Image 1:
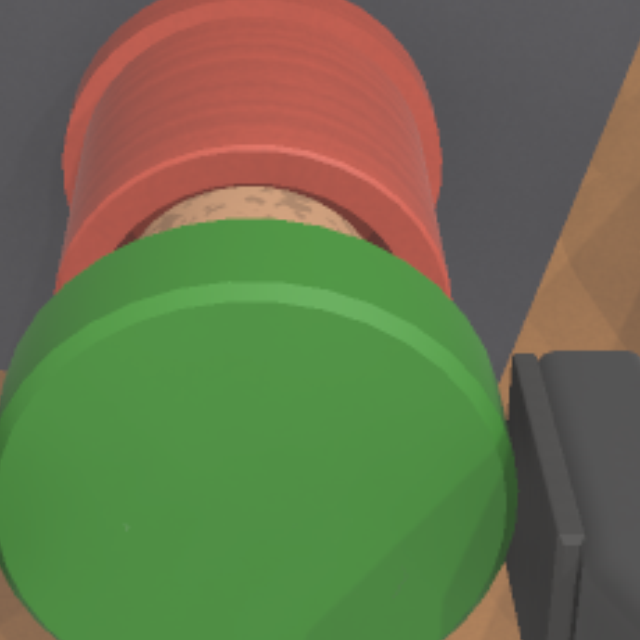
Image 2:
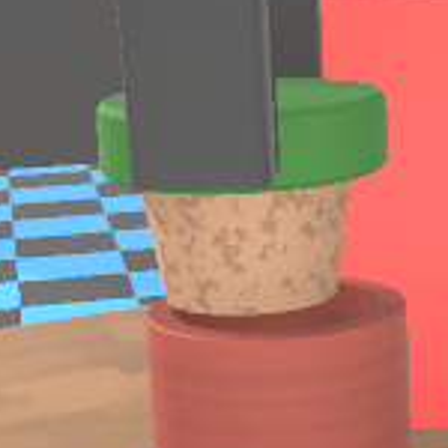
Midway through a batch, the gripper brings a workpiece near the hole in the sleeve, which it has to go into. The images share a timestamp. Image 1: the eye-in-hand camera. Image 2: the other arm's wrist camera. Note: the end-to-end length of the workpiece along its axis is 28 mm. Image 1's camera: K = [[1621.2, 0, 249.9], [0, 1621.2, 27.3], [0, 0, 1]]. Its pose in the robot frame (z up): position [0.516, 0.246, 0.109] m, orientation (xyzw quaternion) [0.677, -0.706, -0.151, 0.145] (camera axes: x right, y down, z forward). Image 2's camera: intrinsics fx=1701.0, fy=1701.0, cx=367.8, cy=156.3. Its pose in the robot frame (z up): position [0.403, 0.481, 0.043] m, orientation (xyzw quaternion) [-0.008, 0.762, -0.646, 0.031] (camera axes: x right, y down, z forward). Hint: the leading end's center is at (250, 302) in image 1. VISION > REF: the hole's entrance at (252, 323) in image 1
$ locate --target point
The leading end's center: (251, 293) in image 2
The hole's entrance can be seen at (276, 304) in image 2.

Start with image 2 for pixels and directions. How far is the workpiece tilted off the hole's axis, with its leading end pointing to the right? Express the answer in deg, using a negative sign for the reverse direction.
0
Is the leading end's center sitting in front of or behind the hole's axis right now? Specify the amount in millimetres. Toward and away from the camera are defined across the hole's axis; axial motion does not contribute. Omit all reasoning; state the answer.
0.4 mm behind
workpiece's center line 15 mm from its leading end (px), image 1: (250, 406)
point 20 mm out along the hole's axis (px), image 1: (252, 466)
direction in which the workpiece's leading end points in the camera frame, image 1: [0.00, -0.41, 0.91]
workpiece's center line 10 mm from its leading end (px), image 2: (248, 223)
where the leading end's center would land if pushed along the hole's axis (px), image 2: (252, 305)
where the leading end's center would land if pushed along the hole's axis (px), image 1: (250, 291)
